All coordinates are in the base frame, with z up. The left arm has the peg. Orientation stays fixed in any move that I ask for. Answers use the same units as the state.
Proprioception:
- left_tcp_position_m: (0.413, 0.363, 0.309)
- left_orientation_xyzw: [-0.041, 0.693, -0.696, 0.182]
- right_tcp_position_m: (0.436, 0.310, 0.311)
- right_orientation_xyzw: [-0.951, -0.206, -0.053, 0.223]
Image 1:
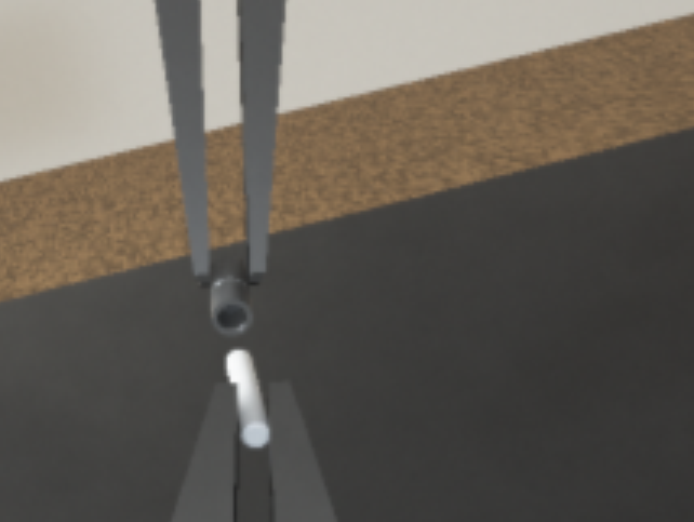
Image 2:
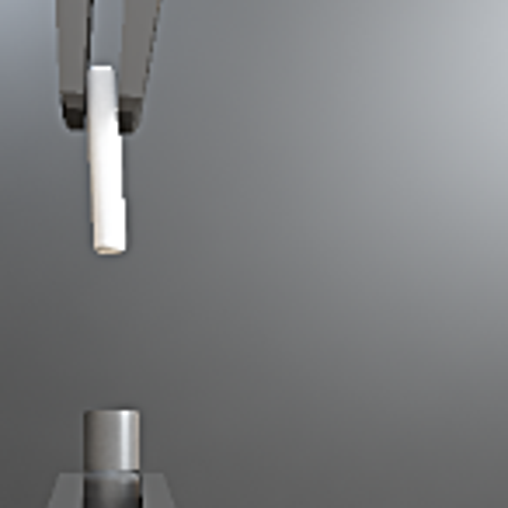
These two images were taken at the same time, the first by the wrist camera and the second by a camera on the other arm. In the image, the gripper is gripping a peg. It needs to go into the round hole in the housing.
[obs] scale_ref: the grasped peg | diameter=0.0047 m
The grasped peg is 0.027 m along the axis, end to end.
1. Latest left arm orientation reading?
[-0.041, 0.693, -0.696, 0.182]
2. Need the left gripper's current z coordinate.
0.309 m
